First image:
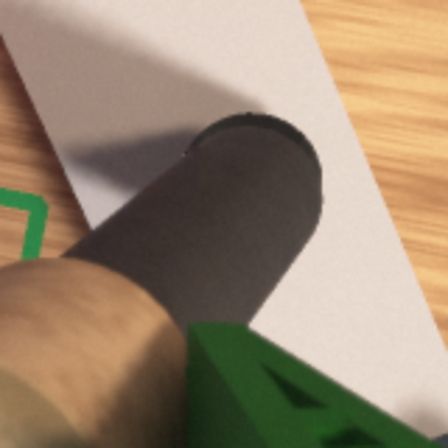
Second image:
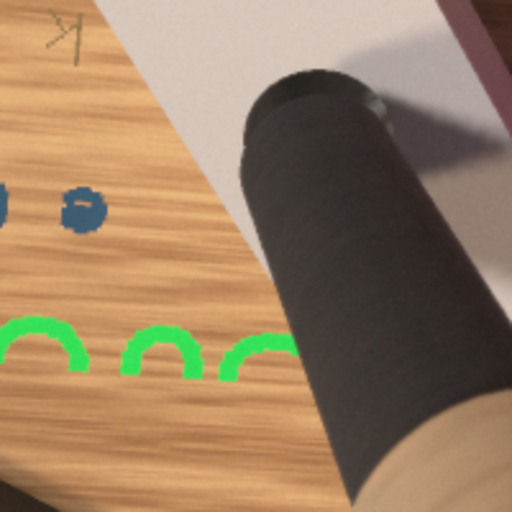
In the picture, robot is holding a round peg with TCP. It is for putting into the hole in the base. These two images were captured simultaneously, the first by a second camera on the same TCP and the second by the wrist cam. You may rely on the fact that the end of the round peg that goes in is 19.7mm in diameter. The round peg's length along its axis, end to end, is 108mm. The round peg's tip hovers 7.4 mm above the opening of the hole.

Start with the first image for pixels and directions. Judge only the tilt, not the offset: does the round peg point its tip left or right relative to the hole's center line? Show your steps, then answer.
Tip at (251, 195)
50 mm back along its center line: (155, 296)
If it were straight, that would be at (269, 310)
The difference has a component of 114.9 px left
At about 9.57 px/mm, that's 114.9 / 9.57 = 12.0 mm
Its rear end leans asin(12.0 / 50) = 14° that way, so its tip points right
Final answer: Right
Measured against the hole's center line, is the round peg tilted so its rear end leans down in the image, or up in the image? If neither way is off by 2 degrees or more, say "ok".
ok
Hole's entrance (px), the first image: (249, 182)
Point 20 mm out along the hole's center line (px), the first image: (255, 219)
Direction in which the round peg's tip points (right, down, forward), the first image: [0.40, -0.28, 0.87]
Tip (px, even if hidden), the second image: (315, 159)
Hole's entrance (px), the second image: (318, 138)
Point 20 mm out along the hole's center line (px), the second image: (307, 198)
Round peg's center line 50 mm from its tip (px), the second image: (404, 343)
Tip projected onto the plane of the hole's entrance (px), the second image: (318, 139)
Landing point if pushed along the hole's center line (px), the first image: (249, 182)
